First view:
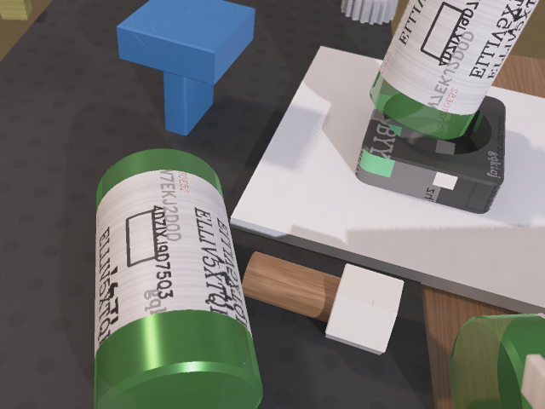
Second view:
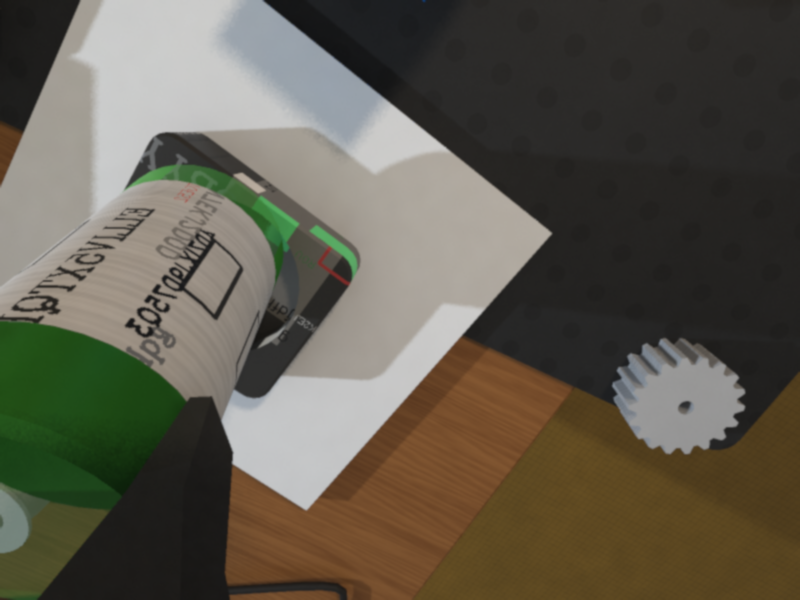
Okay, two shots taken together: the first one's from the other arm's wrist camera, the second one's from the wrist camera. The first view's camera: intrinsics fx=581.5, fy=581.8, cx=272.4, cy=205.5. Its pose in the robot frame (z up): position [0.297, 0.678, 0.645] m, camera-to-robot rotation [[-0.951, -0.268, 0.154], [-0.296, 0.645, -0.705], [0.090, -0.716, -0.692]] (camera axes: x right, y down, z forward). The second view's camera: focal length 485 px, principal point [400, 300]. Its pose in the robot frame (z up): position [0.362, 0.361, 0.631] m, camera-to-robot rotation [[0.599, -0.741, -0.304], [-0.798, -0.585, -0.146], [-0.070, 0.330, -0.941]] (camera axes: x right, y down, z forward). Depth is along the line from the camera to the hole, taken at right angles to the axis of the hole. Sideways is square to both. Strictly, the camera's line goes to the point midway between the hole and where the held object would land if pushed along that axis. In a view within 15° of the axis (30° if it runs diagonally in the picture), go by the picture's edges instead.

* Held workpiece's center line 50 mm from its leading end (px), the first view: [459, 25]
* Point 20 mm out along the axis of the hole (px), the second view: [193, 296]
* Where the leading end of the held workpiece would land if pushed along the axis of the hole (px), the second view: [213, 236]
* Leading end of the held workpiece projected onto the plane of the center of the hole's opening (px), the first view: [412, 123]
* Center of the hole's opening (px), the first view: [437, 120]
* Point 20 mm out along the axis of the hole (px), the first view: [447, 89]
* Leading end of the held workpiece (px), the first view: [415, 113]
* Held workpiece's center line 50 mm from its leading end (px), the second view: [141, 327]
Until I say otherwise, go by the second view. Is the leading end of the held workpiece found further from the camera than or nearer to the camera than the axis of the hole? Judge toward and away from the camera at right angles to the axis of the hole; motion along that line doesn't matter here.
Nearer
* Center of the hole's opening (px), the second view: [218, 279]
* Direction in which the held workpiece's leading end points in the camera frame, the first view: [-0.30, 0.78, 0.55]
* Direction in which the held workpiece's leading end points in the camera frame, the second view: [0.00, -0.56, 0.83]
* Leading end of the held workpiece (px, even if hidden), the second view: [205, 240]
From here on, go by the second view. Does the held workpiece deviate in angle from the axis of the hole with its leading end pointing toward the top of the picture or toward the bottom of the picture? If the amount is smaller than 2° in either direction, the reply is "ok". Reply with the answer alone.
Up
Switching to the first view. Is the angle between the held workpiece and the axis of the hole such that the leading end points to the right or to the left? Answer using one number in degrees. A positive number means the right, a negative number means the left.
-8
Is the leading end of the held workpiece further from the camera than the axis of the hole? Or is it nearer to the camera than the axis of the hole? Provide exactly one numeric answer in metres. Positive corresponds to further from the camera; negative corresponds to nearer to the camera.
-0.0104
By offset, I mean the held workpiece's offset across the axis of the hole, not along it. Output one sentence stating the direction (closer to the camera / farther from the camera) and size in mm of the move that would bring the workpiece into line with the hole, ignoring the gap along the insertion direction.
Move it 10.4 mm farther from the camera.
